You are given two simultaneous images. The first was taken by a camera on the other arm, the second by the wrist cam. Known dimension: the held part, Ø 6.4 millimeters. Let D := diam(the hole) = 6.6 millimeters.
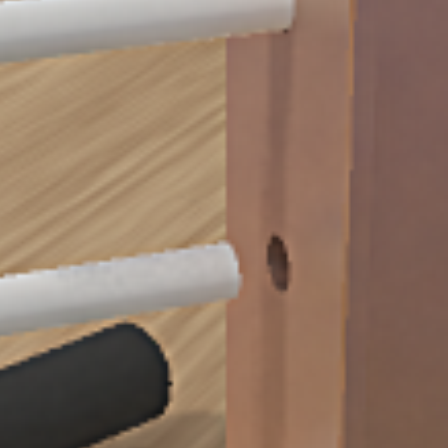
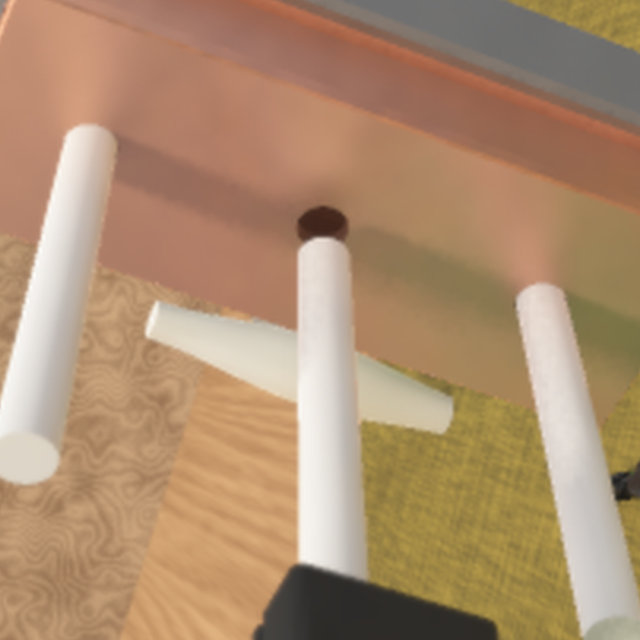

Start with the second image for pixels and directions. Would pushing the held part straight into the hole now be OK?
Yes. It's lined up and straight, so slide it straight in.
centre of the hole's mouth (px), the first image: (278, 263)
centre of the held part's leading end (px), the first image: (229, 270)
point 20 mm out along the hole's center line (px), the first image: (110, 289)
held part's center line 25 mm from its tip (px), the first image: (14, 304)
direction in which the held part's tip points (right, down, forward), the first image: [0.96, -0.15, 0.25]
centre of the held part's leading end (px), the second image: (323, 258)
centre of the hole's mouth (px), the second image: (322, 228)
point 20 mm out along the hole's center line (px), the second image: (325, 339)
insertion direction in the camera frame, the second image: [-0.01, -0.44, 0.90]
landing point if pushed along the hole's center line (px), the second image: (322, 228)
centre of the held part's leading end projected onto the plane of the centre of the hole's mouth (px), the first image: (278, 263)
